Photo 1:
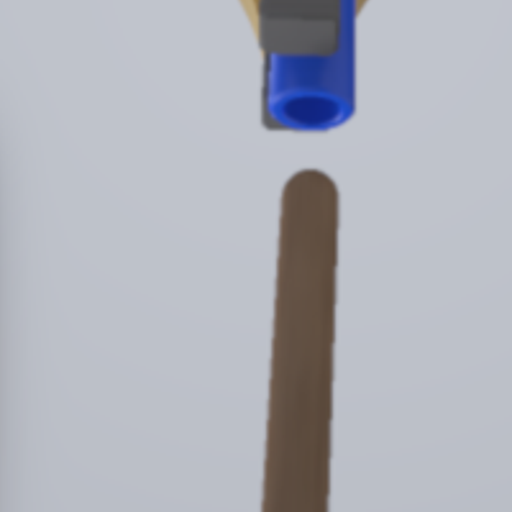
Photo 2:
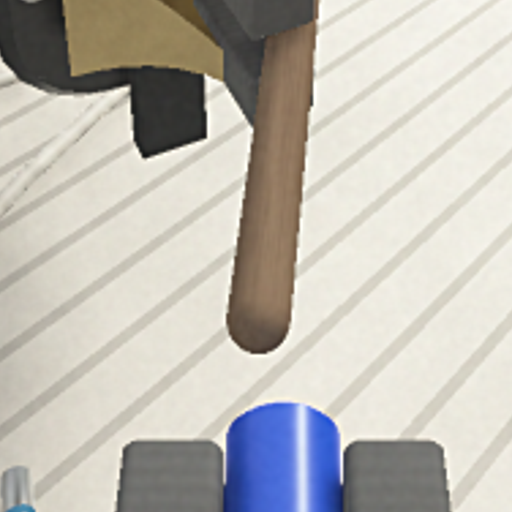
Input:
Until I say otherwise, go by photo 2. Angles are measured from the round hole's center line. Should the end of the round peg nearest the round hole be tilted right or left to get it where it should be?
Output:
right
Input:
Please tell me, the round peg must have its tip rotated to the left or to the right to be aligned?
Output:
To the right.
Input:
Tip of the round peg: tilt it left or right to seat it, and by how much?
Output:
Right by 5°
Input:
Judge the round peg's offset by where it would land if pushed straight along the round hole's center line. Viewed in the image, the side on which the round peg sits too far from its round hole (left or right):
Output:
Left
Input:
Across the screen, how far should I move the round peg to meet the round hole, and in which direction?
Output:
2.6 mm to the right
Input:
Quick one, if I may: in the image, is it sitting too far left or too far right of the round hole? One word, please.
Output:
left
